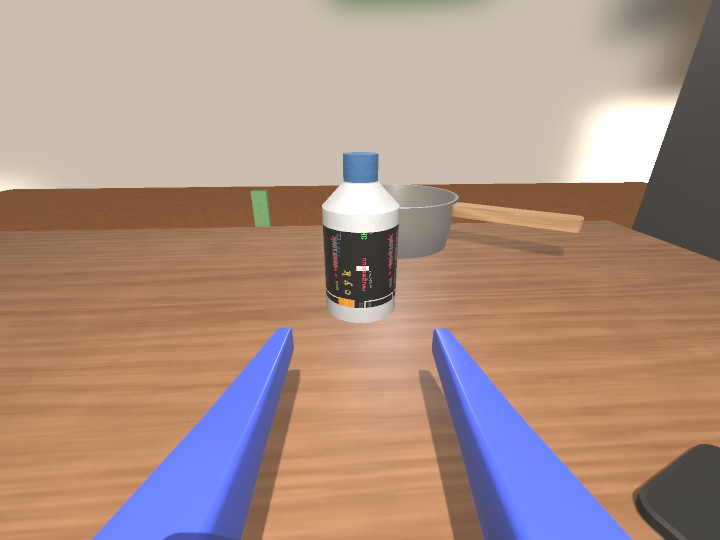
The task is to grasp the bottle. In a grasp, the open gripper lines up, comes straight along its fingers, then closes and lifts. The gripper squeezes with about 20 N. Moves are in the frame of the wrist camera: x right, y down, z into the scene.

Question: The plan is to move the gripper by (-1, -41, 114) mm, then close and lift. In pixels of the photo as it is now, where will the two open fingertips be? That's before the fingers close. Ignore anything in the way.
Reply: (318, 263) and (402, 264)

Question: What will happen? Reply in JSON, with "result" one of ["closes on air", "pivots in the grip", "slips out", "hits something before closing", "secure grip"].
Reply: {"result": "secure grip"}
